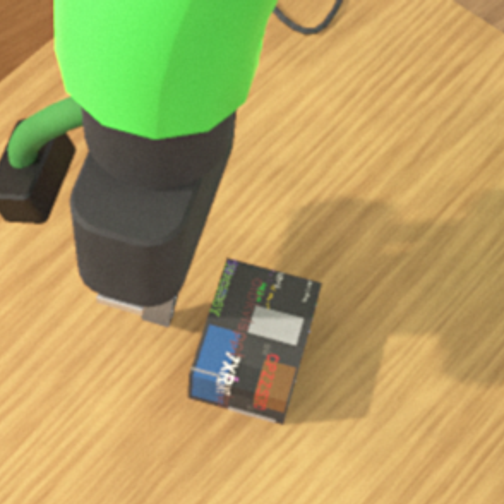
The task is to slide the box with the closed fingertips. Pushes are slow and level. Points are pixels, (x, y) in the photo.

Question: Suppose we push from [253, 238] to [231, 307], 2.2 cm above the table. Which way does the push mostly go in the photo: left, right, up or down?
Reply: down

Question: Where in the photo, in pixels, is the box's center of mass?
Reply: [254, 340]

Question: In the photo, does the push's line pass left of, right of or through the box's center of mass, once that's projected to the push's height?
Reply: Left of it

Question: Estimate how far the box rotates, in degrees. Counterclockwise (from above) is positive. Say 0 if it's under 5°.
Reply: 11
